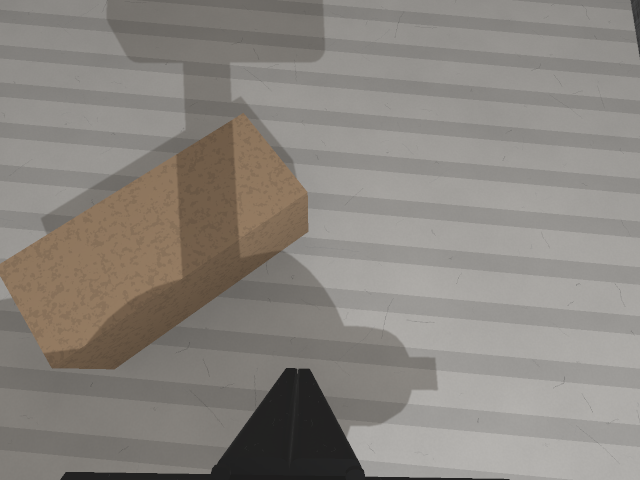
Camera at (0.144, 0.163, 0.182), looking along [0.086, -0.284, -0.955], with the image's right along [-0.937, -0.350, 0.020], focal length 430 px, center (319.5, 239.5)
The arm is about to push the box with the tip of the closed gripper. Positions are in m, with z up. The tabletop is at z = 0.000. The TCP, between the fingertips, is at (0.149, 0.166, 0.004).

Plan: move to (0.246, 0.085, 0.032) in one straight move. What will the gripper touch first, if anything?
The box

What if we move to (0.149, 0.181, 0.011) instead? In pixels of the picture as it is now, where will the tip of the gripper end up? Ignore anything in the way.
(281, 417)

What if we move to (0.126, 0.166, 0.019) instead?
(356, 398)
